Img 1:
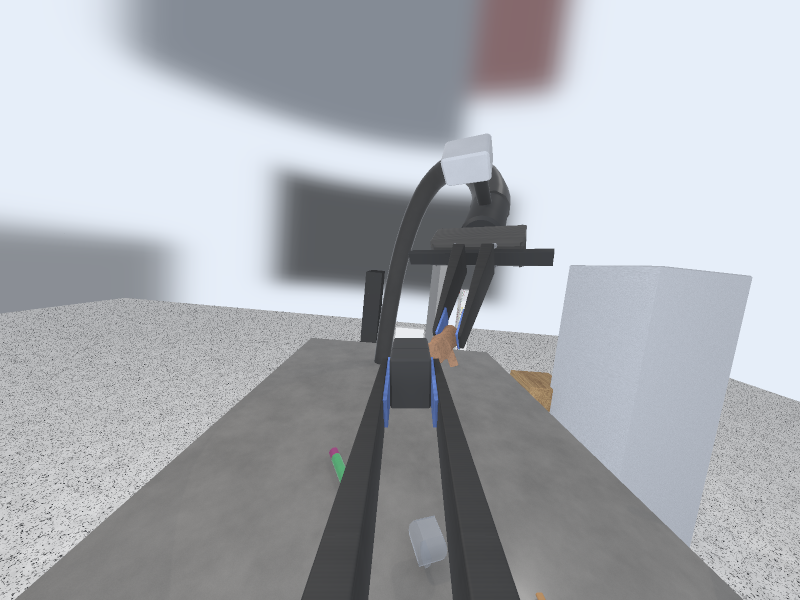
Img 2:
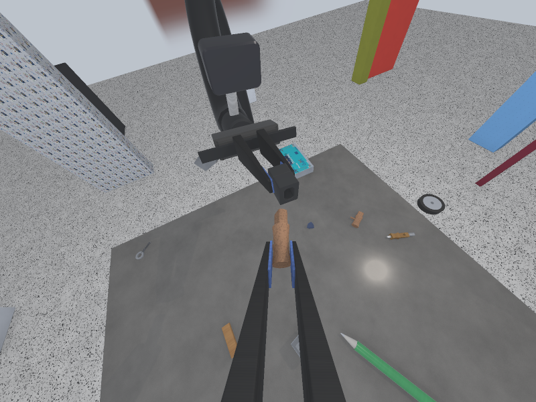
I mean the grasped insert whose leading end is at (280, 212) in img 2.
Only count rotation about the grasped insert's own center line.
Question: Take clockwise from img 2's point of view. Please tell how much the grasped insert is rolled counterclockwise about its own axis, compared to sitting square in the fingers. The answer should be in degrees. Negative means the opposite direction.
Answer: -23
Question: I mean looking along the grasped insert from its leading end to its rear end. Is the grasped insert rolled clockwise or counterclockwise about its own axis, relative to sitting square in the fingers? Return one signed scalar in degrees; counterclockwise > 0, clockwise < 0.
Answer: +23
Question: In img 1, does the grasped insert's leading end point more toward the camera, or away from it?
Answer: Toward
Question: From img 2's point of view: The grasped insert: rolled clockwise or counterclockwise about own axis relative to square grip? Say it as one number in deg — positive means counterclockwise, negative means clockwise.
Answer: -23
